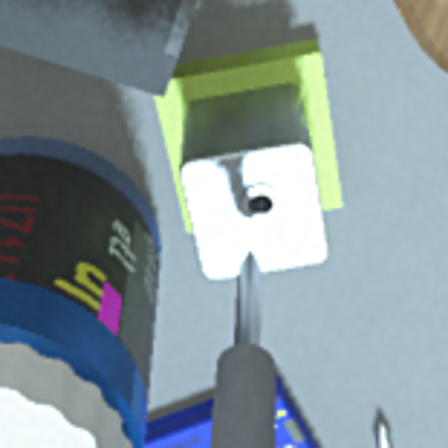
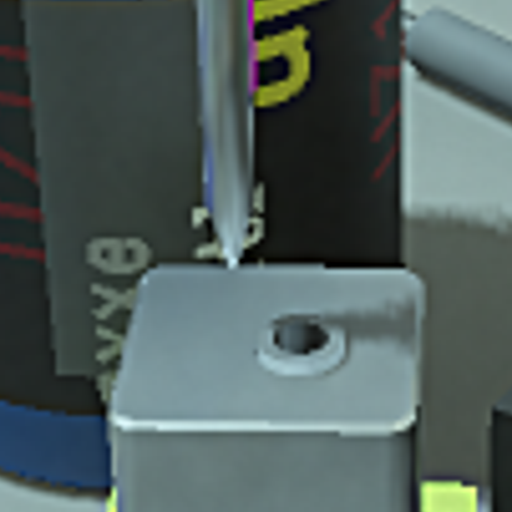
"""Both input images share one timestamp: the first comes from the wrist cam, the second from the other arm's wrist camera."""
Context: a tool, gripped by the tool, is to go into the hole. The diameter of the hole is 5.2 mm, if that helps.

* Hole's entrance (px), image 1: [261, 204]
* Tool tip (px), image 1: [250, 249]
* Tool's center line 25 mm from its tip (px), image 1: [247, 325]
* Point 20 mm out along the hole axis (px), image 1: [266, 258]
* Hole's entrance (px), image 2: [300, 338]
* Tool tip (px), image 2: [232, 266]
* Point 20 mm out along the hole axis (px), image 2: [295, 151]
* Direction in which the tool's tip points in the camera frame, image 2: [-0.03, 0.89, 0.45]
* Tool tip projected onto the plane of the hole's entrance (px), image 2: [234, 316]
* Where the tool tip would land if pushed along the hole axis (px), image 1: [249, 235]
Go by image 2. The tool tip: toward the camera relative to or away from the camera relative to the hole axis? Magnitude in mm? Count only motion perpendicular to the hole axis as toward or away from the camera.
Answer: 4.1 mm away
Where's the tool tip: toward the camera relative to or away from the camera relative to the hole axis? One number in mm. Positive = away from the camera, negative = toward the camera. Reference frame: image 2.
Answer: +4.1
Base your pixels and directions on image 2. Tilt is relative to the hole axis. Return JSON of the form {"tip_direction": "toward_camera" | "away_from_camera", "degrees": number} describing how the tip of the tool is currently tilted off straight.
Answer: {"tip_direction": "toward_camera", "degrees": 3}
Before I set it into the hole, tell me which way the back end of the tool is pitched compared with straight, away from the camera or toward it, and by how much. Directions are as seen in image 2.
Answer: Away from the camera by 3°
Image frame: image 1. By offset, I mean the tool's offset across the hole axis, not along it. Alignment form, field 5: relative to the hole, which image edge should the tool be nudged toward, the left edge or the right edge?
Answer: Right edge
